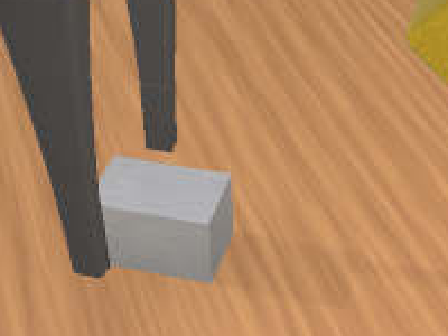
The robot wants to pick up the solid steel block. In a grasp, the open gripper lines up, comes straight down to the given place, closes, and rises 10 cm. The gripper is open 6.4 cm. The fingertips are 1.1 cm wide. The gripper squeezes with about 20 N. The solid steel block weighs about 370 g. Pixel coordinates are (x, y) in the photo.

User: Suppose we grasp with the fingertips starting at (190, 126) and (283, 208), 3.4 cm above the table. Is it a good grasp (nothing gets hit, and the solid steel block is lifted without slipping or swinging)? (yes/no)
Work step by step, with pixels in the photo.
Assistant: Way in: clear.
Between the pads: nothing. They close 0.2 cm short of it.
Answer: no
